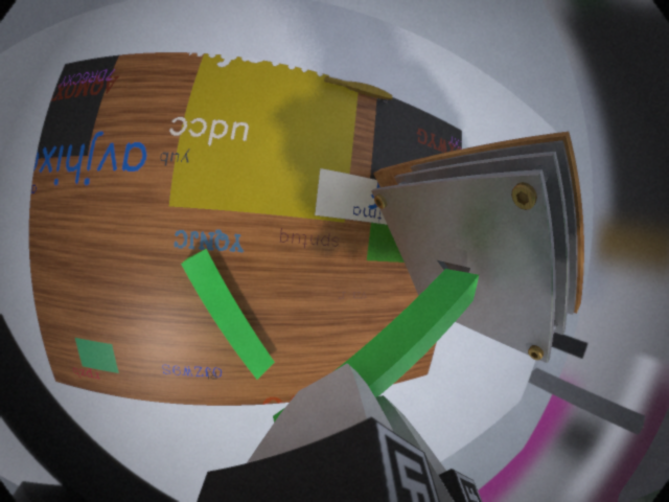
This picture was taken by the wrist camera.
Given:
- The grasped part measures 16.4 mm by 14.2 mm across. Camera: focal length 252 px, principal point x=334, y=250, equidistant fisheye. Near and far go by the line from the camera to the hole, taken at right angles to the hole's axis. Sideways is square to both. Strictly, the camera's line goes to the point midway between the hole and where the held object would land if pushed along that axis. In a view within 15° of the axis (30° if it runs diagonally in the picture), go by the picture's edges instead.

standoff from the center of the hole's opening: 7.1 mm
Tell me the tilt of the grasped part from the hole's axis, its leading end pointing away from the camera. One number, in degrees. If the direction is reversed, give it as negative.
-3
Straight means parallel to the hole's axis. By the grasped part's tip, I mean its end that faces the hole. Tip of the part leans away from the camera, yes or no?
No
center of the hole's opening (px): x=455, y=274
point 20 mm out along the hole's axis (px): x=423, y=305
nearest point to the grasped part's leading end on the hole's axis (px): x=445, y=284
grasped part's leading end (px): x=465, y=281
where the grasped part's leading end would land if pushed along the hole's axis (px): x=476, y=270
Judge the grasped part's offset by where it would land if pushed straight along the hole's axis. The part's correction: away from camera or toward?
Away from the camera.
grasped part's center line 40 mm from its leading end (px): x=384, y=364
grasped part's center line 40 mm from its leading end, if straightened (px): x=381, y=359
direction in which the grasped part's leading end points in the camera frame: [0.77, -0.60, 0.23]
